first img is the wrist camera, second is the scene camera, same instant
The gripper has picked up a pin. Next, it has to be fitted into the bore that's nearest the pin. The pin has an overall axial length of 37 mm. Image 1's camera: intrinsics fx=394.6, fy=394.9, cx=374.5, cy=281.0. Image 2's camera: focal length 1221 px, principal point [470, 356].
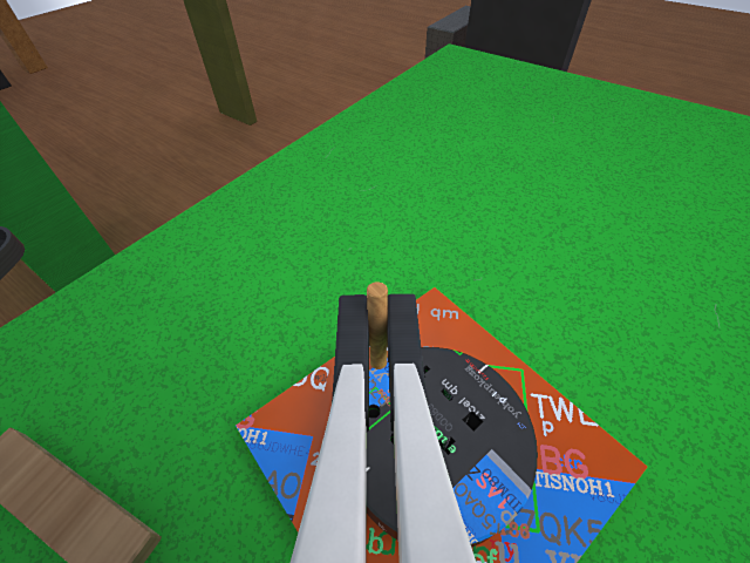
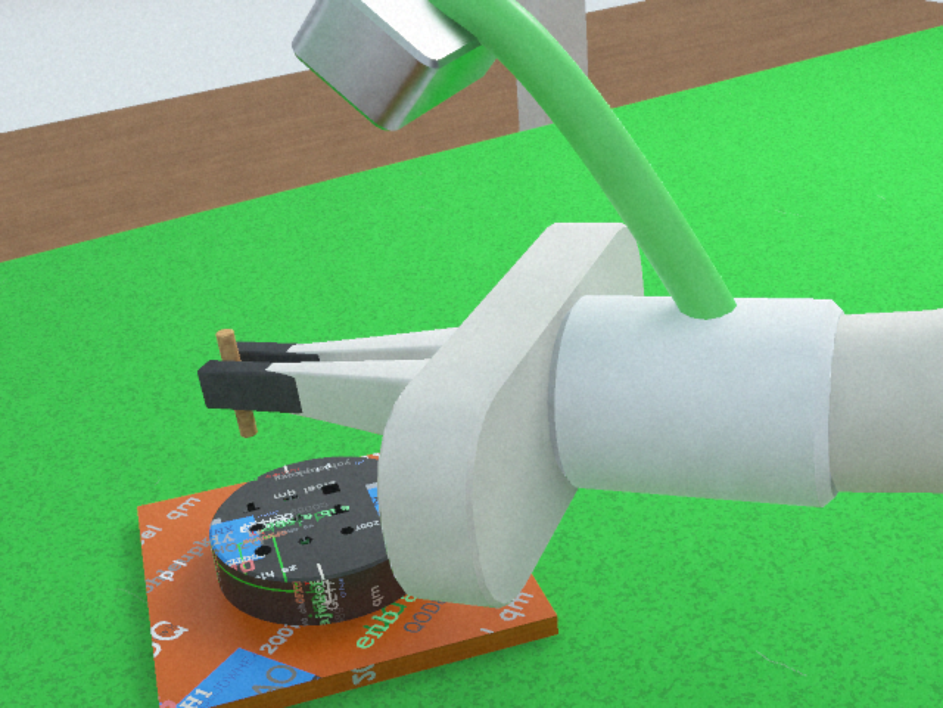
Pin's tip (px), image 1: [378, 362]
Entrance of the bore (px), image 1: [373, 411]
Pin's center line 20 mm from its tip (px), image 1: [377, 327]
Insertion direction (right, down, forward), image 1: [0.02, 0.64, 0.77]
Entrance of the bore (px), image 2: [262, 550]
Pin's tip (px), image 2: [249, 434]
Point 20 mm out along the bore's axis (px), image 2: [253, 501]
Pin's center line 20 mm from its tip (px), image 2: [236, 380]
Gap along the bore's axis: 45 mm
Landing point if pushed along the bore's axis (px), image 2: [269, 546]
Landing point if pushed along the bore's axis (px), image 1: [379, 413]

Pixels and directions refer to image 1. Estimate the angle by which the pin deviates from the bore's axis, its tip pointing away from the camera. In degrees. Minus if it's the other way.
-4

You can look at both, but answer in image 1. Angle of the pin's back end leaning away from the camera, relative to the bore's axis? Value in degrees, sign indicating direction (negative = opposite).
4

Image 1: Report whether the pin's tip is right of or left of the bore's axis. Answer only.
Right

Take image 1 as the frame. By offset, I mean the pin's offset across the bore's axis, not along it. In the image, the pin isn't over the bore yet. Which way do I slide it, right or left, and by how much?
Left, 3 mm

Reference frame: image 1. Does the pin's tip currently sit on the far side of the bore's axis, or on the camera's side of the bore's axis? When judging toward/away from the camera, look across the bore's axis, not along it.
Camera's side

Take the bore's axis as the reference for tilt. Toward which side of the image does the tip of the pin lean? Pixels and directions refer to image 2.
Right

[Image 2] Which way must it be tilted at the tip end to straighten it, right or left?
left
